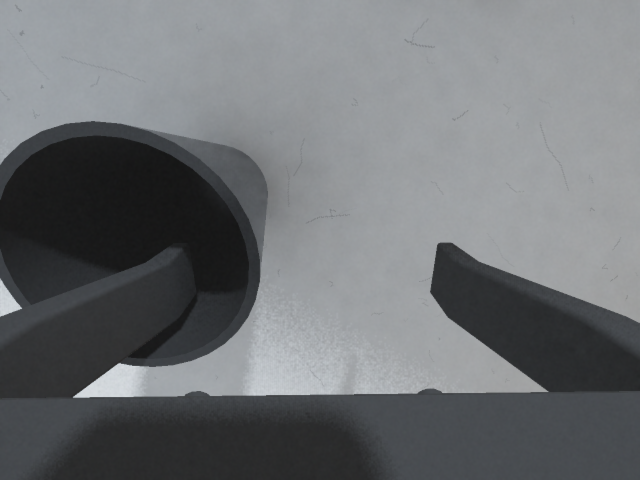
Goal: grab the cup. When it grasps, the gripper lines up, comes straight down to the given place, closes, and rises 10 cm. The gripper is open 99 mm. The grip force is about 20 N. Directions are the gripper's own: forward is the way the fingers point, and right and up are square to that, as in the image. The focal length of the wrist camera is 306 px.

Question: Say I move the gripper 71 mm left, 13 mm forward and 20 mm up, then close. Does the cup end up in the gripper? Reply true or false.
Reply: false
